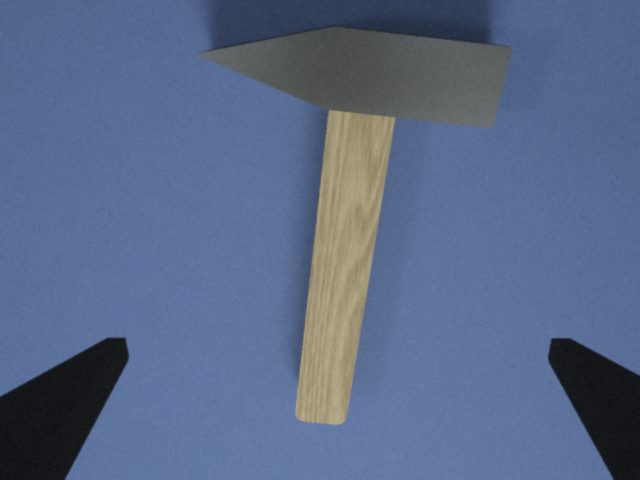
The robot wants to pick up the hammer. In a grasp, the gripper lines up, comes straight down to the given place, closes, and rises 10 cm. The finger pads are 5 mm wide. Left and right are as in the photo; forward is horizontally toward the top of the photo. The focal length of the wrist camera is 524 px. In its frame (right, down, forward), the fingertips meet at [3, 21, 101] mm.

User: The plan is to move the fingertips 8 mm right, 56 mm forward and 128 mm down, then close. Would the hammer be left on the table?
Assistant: Yes.
